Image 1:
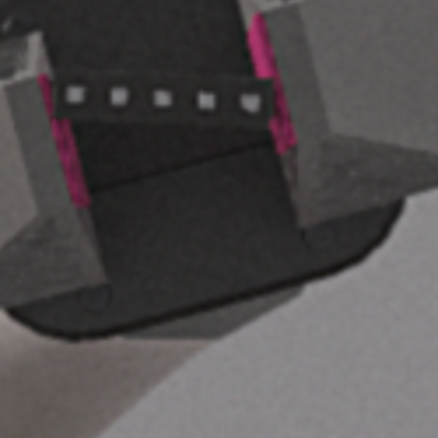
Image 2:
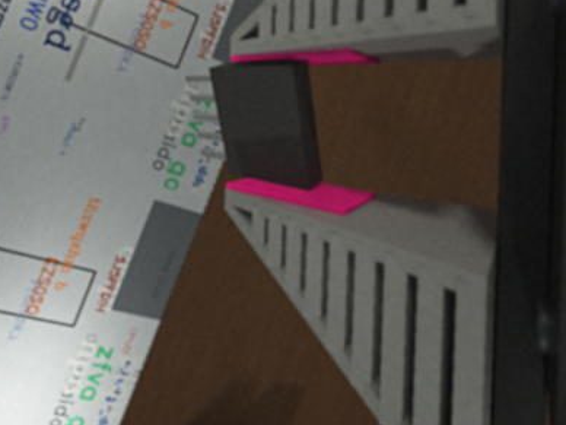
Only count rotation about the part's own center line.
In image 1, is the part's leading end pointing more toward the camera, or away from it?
Toward
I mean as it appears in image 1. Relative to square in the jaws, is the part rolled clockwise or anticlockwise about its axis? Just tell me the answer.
Clockwise
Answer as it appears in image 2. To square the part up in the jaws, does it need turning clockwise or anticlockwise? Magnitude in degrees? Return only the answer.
Clockwise, 18°
